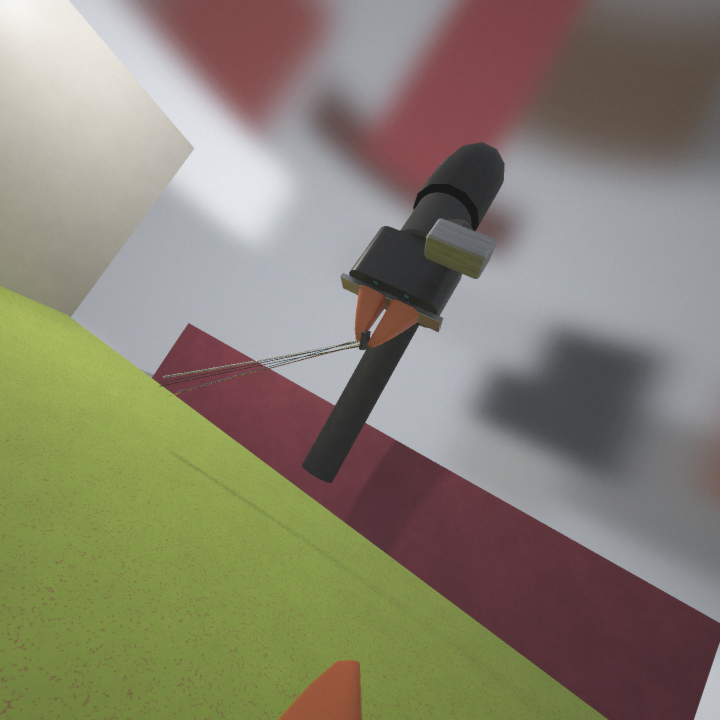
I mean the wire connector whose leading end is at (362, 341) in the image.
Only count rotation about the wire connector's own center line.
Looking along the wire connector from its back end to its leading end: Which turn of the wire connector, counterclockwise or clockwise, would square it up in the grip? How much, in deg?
14.8° counterclockwise
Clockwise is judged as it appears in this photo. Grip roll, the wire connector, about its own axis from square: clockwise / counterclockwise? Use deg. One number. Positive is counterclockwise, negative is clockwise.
14.8
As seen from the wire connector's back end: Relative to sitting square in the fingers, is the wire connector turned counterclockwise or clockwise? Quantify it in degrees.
14.8° clockwise
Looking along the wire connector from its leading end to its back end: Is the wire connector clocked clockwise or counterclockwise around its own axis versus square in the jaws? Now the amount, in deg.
14.8° counterclockwise
